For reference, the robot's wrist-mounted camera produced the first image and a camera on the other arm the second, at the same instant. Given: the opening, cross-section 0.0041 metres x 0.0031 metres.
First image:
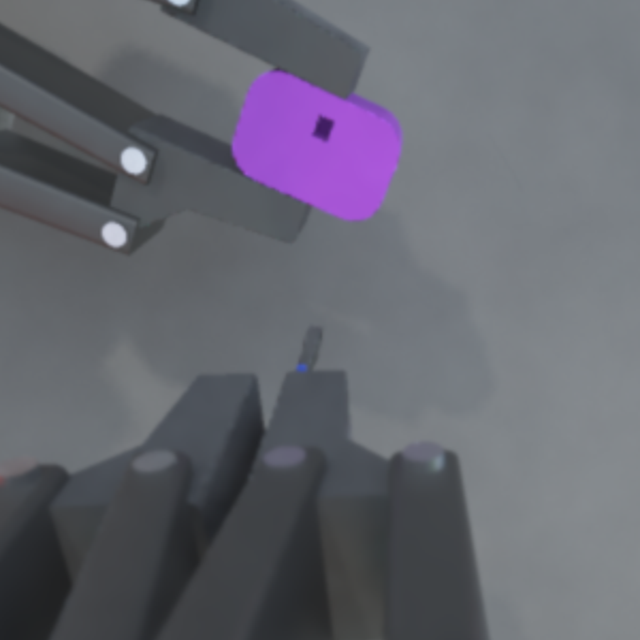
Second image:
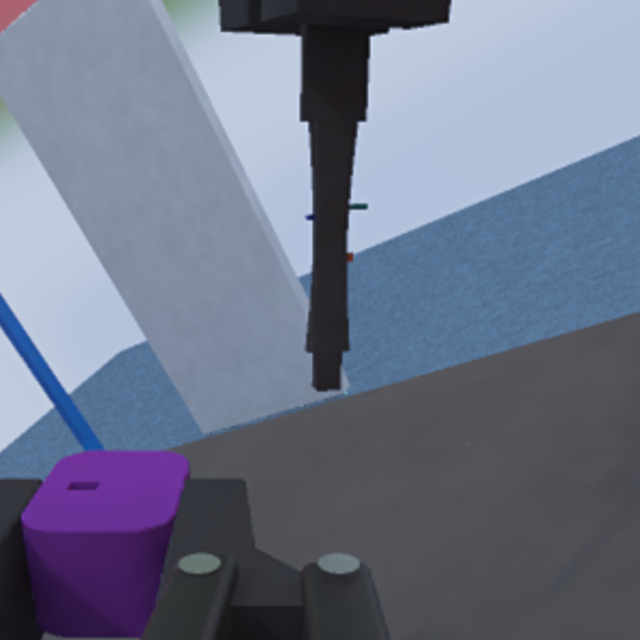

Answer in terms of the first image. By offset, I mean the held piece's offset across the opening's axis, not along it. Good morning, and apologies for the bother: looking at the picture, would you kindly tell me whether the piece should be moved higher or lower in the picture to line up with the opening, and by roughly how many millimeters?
Higher, by 36.8 mm
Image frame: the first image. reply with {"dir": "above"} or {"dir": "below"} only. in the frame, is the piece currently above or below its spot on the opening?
{"dir": "below"}
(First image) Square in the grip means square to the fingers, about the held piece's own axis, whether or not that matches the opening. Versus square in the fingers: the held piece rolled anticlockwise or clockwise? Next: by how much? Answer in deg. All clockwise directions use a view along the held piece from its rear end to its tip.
13 deg clockwise
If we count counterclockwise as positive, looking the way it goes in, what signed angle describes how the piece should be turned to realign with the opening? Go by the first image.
-13°
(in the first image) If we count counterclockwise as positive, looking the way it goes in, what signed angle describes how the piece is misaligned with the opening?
13°
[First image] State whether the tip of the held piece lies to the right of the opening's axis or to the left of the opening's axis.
left
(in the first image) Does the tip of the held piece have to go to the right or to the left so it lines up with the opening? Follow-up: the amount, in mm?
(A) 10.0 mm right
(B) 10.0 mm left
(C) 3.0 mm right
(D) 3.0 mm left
C
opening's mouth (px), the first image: (323, 128)
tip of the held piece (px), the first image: (315, 334)
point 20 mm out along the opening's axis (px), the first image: (310, 145)
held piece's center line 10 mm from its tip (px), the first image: (309, 353)
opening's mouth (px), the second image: (83, 485)
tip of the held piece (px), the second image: (326, 388)
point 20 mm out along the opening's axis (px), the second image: (66, 343)
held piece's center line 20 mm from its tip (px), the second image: (330, 245)
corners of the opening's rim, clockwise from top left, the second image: (71, 481), (99, 481), (95, 490), (66, 490)
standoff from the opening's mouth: 10.5 mm
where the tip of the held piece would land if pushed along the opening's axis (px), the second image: (324, 455)
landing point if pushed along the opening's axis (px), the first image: (321, 317)
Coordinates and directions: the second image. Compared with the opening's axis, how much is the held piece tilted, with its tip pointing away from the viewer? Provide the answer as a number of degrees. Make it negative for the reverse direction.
0
